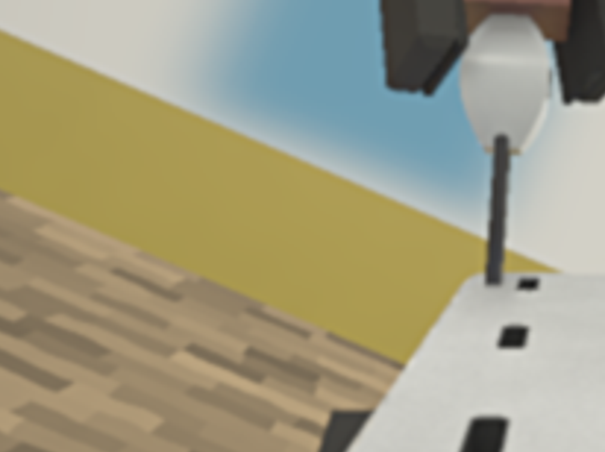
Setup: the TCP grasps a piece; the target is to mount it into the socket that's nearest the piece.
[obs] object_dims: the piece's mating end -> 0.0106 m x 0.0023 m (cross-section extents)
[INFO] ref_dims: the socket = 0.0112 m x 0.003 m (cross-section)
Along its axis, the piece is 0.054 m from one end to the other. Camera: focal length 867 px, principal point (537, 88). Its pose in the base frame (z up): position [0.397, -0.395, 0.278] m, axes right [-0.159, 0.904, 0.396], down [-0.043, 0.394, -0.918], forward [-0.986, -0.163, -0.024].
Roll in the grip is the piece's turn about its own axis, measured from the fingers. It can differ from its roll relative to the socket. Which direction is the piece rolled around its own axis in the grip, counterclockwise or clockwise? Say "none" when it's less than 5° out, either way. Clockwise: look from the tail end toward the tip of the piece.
Clockwise
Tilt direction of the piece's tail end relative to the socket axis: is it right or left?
Right
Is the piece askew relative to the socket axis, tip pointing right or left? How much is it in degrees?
Left, 2.6°
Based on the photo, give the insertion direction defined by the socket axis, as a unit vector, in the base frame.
[0.00, 0.39, -0.92]
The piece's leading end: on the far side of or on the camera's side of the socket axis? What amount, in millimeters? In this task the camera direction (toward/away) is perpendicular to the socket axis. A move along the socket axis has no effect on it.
Hard to tell from this view: probably between 12.0 mm to the camera's side and 1.0 mm to the camera's side. A closer look or another angle would help.
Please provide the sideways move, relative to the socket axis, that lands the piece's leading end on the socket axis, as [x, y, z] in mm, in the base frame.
[-7.7, 3.5, 1.5]
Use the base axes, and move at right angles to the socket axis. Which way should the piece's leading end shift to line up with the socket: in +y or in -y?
+y
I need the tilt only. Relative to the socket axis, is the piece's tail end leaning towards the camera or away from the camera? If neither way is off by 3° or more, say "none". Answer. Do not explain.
Away
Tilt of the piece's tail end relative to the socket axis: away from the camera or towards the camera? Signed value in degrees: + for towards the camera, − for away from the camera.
-9.4
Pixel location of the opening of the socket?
(528, 283)
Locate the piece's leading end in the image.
(493, 285)
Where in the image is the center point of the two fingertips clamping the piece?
(520, 78)
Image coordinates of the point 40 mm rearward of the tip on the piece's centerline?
(511, 21)
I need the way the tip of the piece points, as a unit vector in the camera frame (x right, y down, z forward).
[-0.06, 0.98, -0.20]
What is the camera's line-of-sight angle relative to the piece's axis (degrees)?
88.8°
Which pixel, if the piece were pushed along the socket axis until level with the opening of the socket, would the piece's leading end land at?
(493, 292)
